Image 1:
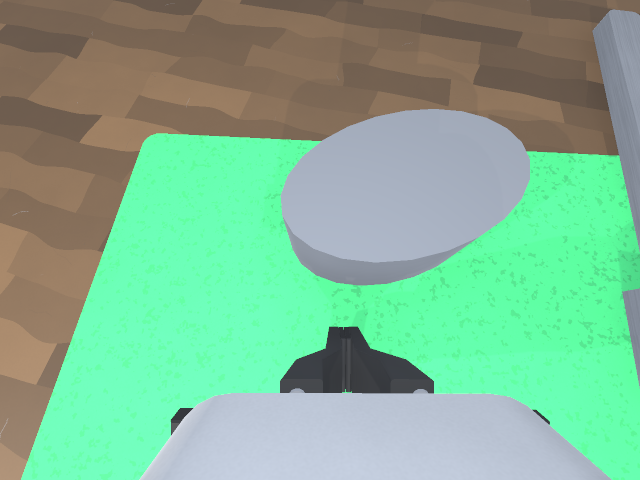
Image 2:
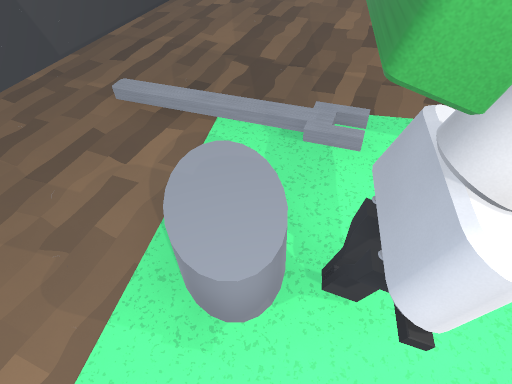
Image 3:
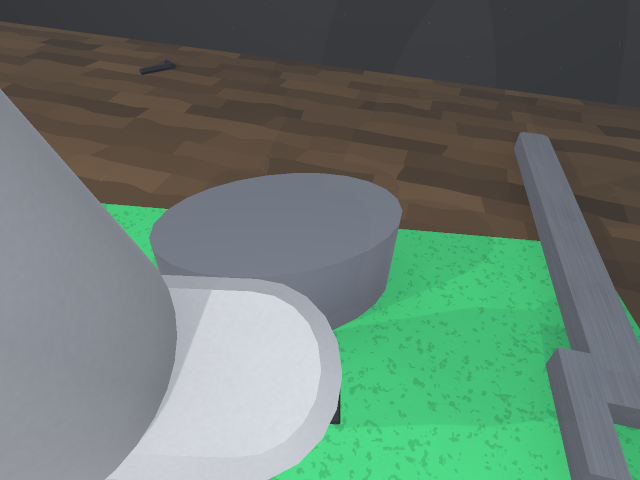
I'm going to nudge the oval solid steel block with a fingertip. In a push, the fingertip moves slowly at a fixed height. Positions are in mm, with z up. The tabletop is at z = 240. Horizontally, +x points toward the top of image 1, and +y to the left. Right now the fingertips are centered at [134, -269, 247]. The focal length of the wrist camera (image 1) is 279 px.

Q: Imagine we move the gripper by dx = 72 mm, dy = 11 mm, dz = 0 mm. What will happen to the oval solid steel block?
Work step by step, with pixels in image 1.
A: The push goes from [343, 350] to [319, 215].
In image 1, it goes mostly up.
The center of mass is at [395, 201]. Projected to the push's height, it's at [389, 214].
The push's line passes left of the center of mass.
Pushing up, left of the center of mass, turns it clockwise.
Answer: It slides, and turns clockwise by about 35° (seen from above).
